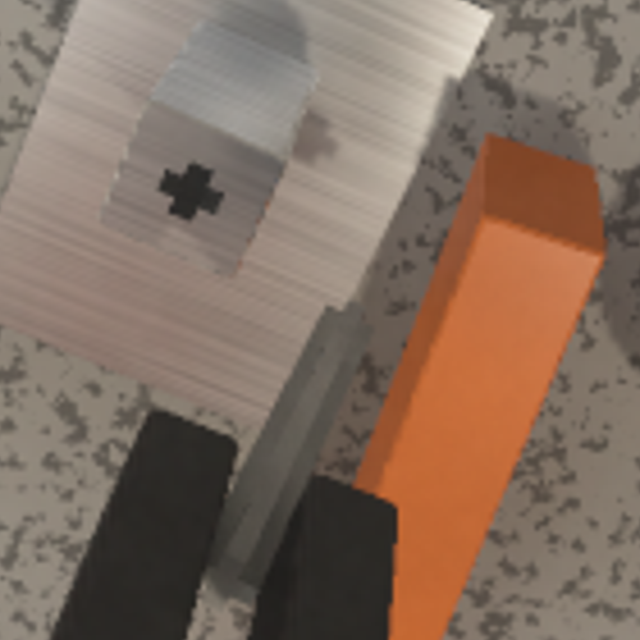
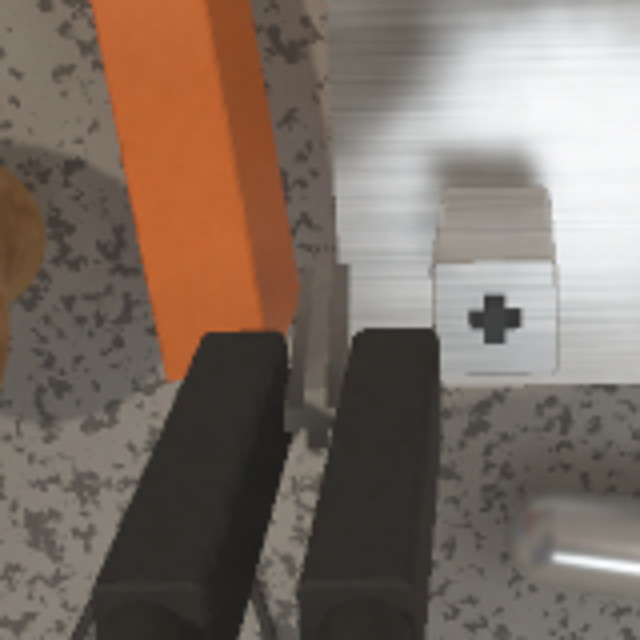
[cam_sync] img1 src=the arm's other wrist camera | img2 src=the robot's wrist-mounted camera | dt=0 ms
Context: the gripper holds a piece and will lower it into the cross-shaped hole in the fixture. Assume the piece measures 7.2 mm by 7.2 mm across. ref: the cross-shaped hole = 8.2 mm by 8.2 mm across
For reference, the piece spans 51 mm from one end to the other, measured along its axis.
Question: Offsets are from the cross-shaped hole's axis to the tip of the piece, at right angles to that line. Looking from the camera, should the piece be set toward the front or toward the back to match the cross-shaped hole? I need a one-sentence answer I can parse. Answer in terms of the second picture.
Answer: It should be set toward the back.
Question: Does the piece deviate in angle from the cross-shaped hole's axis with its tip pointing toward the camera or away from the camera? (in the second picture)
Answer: away
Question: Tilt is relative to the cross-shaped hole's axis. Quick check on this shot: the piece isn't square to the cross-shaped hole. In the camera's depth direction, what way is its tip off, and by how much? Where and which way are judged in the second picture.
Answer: Away from the camera, 6°
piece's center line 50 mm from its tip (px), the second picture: (316, 417)
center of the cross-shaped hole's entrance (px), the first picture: (190, 192)
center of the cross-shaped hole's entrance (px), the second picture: (495, 319)
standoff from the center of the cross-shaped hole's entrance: 0.07 cm
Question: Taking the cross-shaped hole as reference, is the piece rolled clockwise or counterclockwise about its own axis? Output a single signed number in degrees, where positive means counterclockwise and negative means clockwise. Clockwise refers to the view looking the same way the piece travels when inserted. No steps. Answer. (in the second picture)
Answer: 0
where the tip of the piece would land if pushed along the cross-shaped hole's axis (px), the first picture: (347, 320)
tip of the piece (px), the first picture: (347, 323)
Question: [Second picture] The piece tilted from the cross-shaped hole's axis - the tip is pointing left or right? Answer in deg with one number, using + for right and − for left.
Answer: -6
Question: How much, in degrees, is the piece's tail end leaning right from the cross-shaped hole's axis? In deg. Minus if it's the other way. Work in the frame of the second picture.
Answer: 6
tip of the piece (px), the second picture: (326, 273)
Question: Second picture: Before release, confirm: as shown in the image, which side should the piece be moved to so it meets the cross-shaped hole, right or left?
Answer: Right
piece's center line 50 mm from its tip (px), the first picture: (224, 578)
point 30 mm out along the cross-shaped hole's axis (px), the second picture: (492, 419)
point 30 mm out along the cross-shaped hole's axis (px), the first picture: (133, 308)
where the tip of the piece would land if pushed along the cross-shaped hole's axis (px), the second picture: (327, 271)
